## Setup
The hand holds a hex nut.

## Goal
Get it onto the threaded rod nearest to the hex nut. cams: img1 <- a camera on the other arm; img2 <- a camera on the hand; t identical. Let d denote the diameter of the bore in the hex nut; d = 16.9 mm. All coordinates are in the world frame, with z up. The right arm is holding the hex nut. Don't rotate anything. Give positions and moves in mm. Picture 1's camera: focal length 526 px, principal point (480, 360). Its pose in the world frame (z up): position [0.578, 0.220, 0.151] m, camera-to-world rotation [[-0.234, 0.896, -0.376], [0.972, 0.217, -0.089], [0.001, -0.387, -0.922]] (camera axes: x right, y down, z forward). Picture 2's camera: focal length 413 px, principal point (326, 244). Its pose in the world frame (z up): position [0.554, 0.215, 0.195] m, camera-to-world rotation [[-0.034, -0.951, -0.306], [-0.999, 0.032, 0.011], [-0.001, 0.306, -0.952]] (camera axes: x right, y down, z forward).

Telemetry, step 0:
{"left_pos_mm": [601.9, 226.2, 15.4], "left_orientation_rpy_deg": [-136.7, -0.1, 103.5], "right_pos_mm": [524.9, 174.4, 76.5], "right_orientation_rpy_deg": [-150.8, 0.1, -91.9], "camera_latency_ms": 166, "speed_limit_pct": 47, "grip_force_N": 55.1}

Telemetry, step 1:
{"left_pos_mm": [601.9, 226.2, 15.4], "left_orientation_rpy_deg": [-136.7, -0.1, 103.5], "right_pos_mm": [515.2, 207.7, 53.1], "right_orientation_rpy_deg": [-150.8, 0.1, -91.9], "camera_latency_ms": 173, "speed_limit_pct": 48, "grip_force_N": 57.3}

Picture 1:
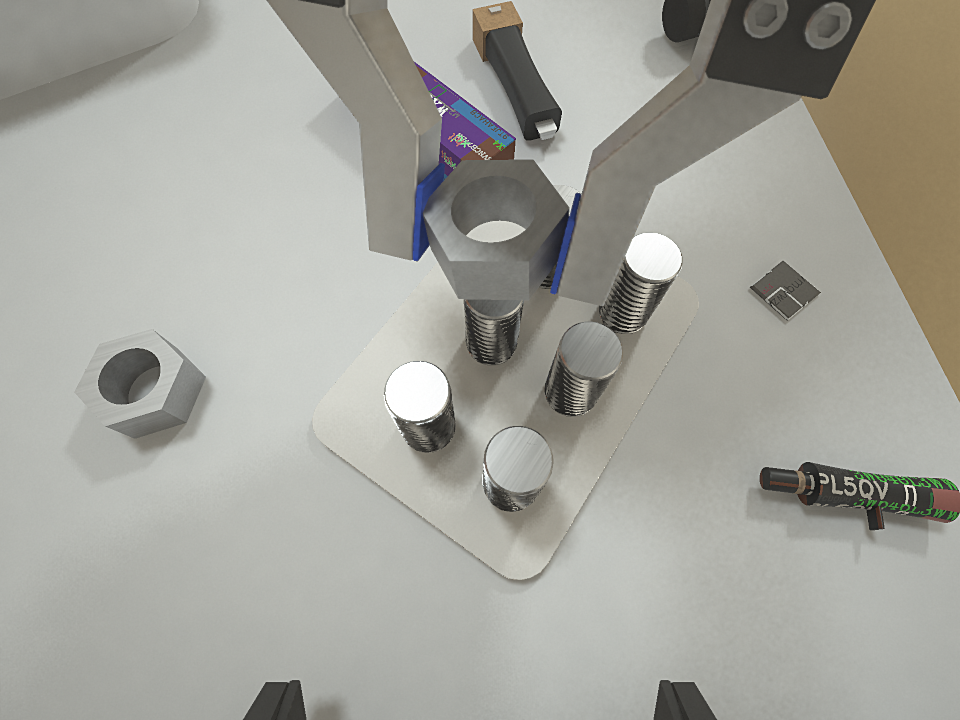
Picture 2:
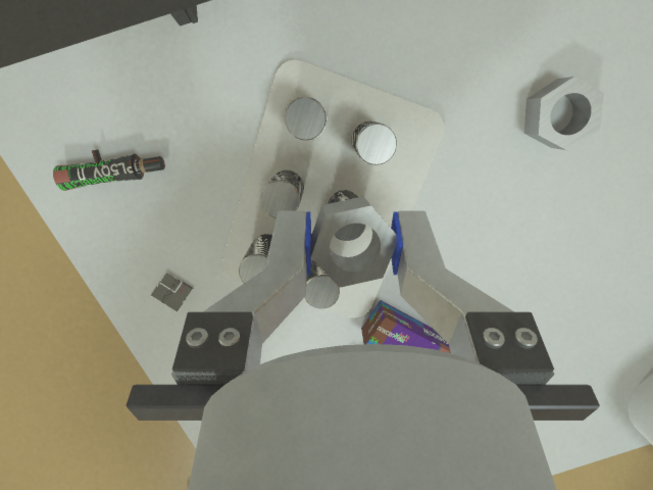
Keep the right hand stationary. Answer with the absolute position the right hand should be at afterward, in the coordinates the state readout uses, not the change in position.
[515.2, 207.7, 53.1]
